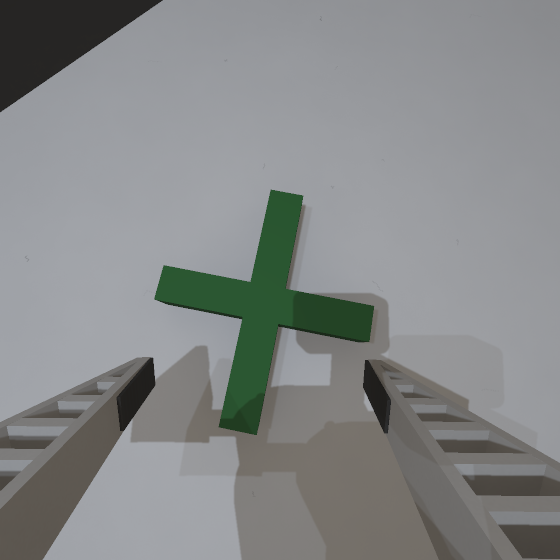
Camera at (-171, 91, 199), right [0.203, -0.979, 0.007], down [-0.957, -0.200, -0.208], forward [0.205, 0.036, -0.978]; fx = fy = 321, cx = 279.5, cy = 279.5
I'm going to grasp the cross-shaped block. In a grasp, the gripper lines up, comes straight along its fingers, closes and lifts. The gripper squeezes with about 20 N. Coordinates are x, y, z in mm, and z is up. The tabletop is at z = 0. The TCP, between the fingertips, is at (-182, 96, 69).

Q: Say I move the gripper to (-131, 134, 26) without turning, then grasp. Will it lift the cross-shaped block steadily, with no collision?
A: No

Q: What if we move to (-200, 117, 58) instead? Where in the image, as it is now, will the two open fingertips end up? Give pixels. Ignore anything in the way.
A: (104, 402) and (300, 404)

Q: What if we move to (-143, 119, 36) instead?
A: (156, 280) and (313, 282)

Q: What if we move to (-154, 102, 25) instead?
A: (189, 311) and (339, 312)

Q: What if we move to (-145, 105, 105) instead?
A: (116, 248) and (384, 252)
